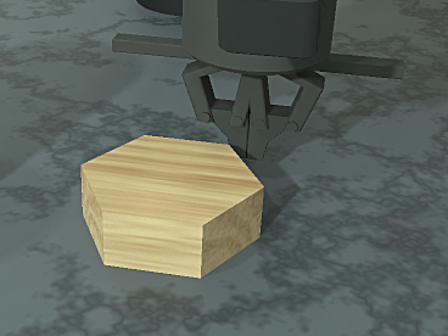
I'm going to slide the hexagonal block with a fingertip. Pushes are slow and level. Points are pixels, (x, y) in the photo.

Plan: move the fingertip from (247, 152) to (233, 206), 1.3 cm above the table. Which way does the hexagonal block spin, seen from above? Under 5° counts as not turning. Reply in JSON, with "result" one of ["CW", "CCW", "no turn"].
{"result": "CW"}
